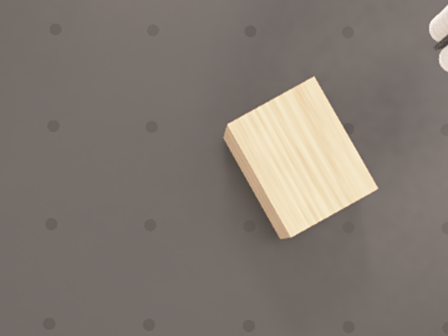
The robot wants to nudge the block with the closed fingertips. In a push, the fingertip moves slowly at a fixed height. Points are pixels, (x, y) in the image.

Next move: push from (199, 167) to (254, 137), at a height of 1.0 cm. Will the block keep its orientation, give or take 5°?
No.

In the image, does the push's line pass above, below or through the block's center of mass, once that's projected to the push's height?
Above it

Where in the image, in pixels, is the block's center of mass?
(296, 161)

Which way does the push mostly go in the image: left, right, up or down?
right
